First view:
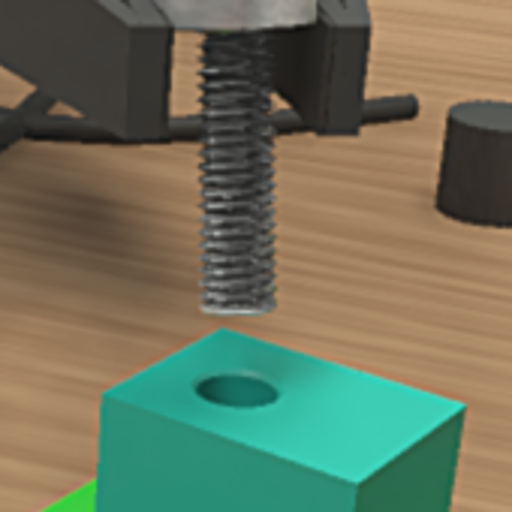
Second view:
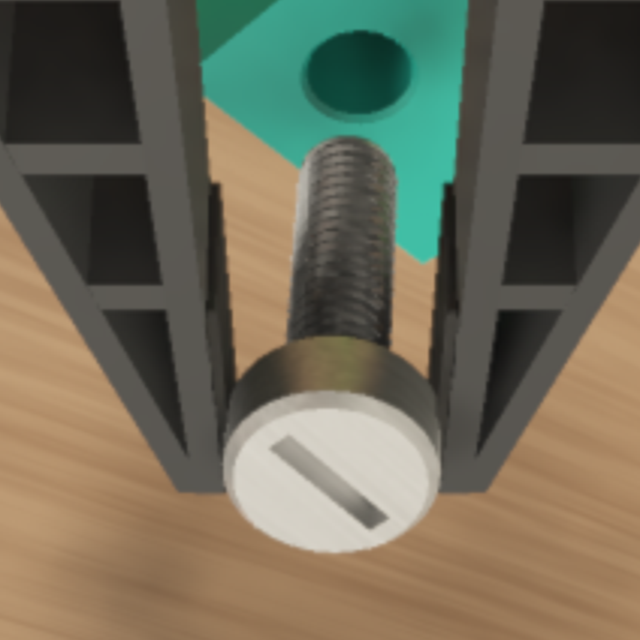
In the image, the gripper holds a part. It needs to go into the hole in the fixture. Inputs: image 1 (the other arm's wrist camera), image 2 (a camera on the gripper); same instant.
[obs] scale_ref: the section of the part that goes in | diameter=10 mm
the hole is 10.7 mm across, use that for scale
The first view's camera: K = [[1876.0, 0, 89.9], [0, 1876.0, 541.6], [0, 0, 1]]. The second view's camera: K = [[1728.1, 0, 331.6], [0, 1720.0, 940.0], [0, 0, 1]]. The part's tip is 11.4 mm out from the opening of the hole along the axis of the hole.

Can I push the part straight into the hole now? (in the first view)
No. Tilt the part's back end 5 degrees right and 11 degrees toward the camera, pivoting on its tip. Move the part 0.001 m right and 0.001 m away from the camera. Then guide it straight in.
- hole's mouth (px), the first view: (237, 387)
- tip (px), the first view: (238, 309)
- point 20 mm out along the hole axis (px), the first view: (250, 240)
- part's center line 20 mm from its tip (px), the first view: (236, 147)
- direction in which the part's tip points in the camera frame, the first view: [0.03, 0.95, 0.32]
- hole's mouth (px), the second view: (359, 78)
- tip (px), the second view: (348, 176)
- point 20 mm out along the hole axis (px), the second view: (360, 239)
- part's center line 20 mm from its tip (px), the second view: (340, 312)
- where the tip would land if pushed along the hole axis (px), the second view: (347, 87)
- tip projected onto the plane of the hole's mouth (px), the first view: (230, 391)
